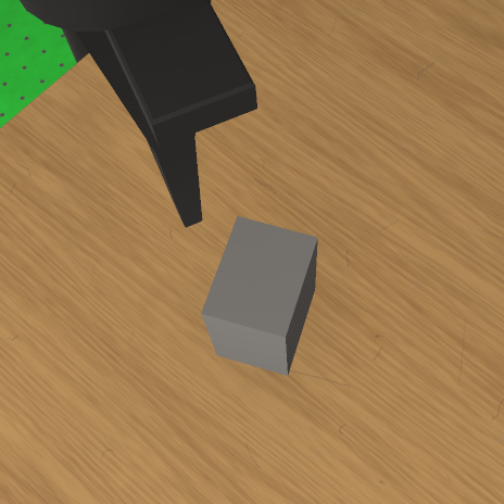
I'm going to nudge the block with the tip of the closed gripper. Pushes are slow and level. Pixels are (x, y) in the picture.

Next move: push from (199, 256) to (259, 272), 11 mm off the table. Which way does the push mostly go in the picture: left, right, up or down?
right

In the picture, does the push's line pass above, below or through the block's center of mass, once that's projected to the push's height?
Above it

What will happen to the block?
It slides, and turns clockwise by about 30° (seen from above).
